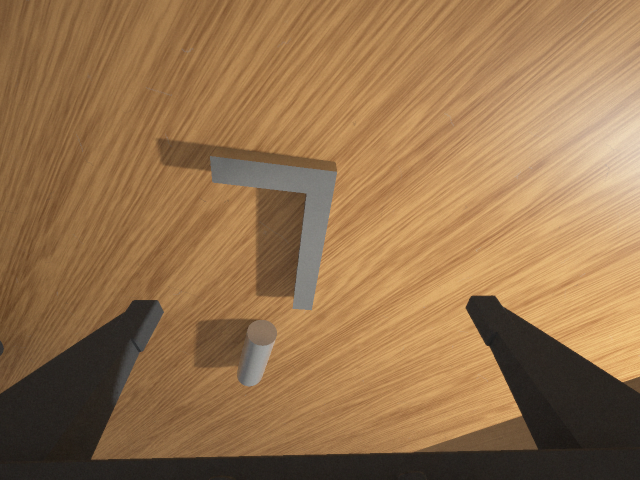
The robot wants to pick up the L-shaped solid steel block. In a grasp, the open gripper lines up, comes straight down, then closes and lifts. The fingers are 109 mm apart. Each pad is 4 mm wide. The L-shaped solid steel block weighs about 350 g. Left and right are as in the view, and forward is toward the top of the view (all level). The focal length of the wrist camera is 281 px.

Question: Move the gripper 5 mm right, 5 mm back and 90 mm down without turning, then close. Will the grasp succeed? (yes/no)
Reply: yes

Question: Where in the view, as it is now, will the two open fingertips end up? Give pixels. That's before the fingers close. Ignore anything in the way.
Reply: (235, 197) and (408, 196)

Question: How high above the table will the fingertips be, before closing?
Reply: 12 mm

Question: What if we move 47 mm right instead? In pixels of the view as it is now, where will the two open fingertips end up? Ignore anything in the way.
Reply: (293, 303) and (594, 299)

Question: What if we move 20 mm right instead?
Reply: (218, 304) and (521, 300)

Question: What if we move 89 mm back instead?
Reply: (216, 414) and (416, 410)

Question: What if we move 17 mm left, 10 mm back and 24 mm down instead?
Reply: (155, 278) and (399, 275)

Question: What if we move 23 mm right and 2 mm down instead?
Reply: (228, 300) and (527, 296)

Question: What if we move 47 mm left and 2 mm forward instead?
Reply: (24, 304) and (337, 300)

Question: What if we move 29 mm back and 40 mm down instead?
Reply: (212, 283) and (417, 280)

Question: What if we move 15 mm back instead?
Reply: (175, 332) and (454, 328)
